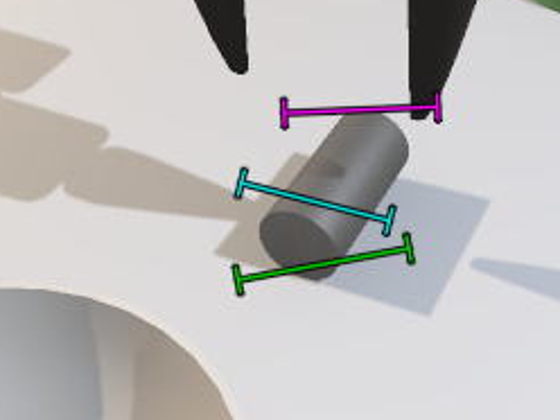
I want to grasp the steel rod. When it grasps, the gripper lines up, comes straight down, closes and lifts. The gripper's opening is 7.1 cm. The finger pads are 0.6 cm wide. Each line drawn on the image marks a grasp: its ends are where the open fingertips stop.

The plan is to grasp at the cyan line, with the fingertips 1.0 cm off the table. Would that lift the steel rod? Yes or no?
Yes
